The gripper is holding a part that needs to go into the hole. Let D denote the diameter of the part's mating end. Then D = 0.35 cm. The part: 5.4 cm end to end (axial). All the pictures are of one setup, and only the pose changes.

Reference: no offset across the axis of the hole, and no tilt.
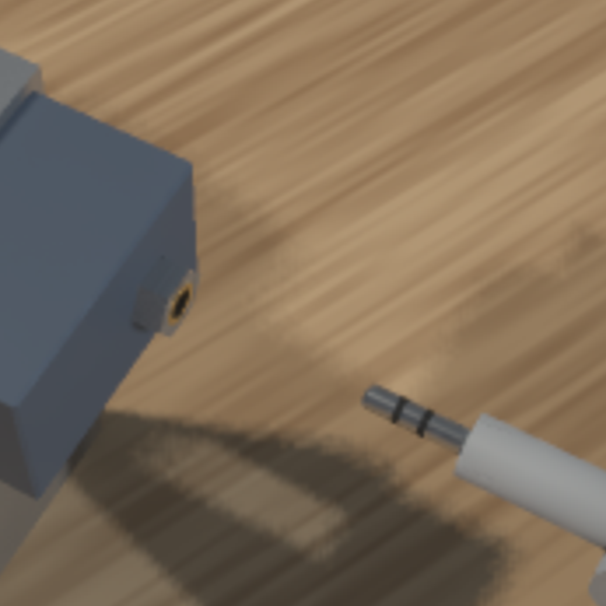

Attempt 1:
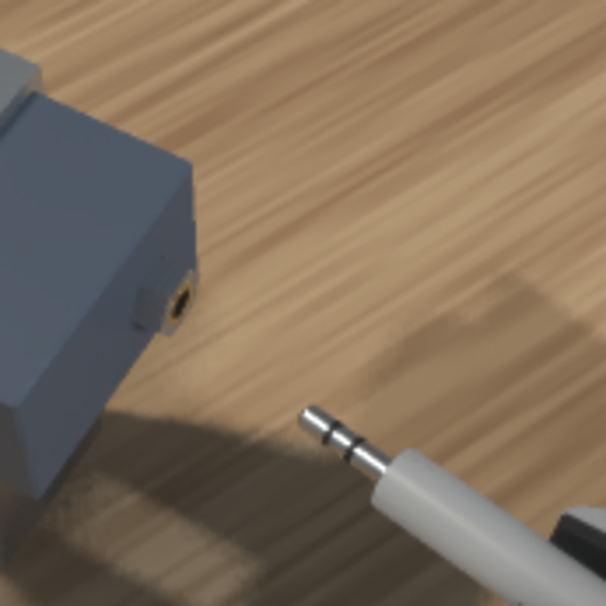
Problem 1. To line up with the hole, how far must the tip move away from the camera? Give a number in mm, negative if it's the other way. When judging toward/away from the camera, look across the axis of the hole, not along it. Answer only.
+2.9
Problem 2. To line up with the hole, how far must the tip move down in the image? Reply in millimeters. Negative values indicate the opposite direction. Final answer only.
-5.5
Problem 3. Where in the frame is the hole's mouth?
(180, 304)
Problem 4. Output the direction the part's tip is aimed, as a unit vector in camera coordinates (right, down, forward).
[-0.74, -0.52, 0.43]

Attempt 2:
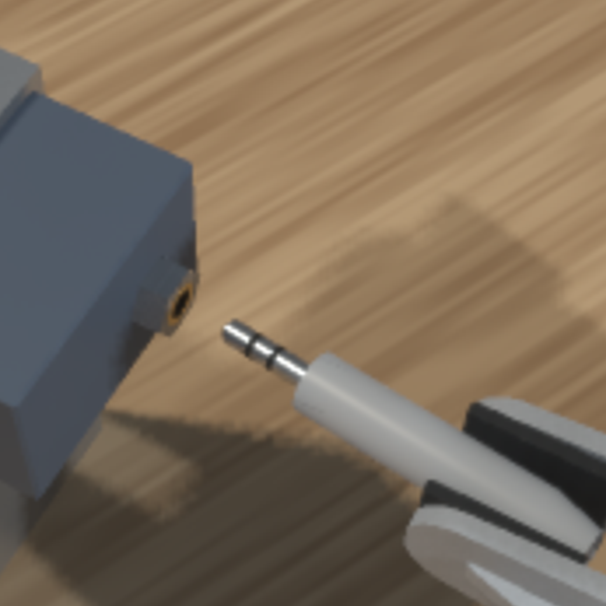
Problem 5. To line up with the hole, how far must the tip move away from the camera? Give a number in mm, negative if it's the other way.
-2.9
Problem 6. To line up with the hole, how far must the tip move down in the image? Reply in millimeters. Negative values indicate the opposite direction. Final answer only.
-0.2
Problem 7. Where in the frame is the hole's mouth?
(180, 304)
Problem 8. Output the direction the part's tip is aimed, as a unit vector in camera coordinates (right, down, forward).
[-0.77, -0.48, 0.41]

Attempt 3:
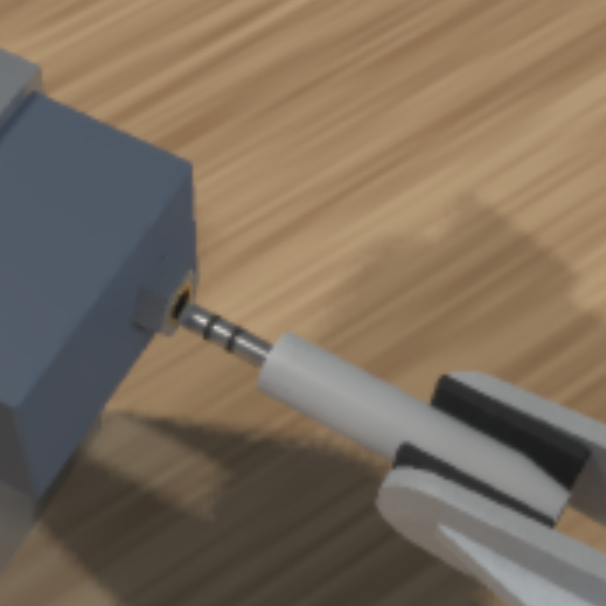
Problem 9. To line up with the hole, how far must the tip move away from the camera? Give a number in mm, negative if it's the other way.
-1.6
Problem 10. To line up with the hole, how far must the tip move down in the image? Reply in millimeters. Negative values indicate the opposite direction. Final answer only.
-0.8
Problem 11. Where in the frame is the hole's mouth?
(180, 304)
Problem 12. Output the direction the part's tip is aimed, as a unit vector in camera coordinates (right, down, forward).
[-0.84, -0.45, 0.29]

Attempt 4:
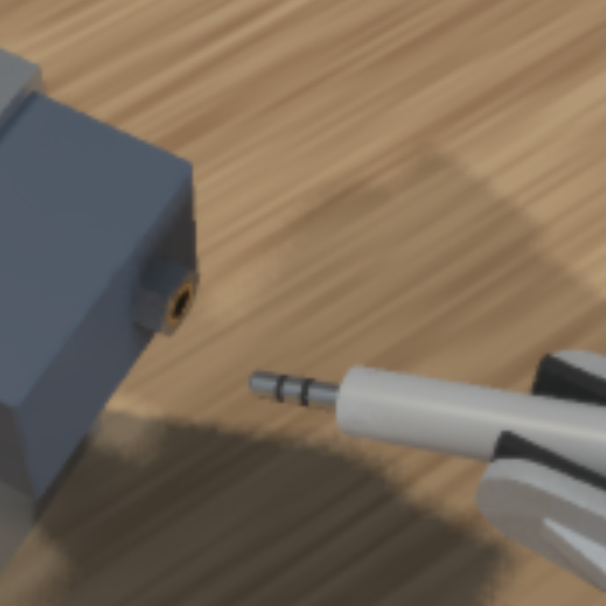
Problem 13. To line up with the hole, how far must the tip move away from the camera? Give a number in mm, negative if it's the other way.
+2.5
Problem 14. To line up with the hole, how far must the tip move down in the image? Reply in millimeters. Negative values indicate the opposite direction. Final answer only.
-4.9
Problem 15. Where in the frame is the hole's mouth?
(180, 304)
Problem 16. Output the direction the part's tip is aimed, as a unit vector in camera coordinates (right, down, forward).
[-0.85, -0.14, 0.51]

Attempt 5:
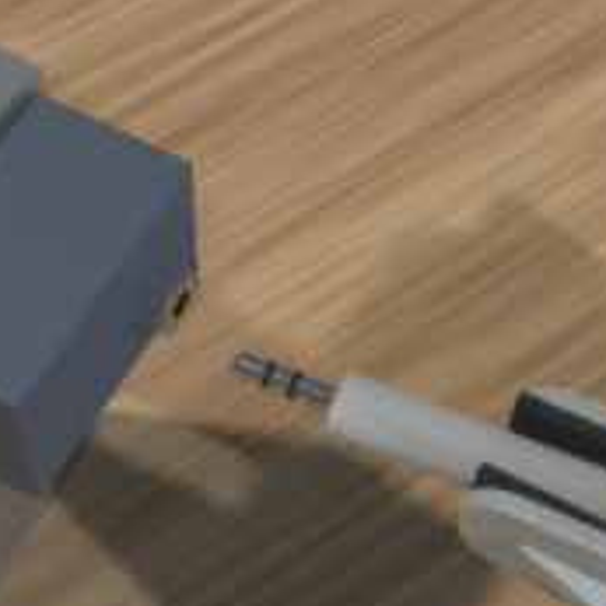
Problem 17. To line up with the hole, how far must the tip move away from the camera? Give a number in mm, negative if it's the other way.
+0.1
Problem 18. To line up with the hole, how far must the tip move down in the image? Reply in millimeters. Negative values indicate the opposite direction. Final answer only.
-3.6
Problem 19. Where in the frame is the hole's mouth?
(180, 304)
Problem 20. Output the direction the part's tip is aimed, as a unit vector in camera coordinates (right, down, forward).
[-0.91, -0.35, 0.21]

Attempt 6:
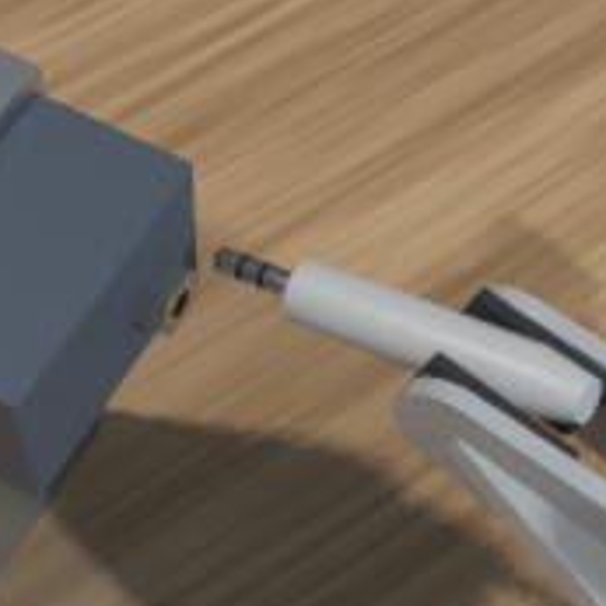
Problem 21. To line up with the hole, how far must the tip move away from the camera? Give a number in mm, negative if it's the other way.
-4.5
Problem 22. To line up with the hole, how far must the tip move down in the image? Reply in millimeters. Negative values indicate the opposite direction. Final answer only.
+7.6
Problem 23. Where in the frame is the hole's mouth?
(180, 304)
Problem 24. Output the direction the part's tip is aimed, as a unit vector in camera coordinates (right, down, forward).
[-0.77, -0.33, 0.54]

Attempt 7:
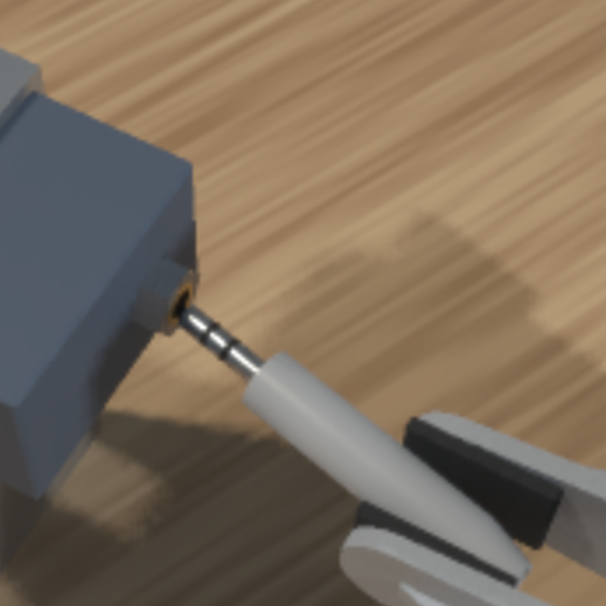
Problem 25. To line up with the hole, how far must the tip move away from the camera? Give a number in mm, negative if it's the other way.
-0.9
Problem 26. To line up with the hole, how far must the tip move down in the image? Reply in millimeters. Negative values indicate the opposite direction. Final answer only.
-0.9
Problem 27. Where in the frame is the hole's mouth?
(180, 304)
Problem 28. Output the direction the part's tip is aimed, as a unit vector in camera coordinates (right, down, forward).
[-0.73, -0.59, 0.34]
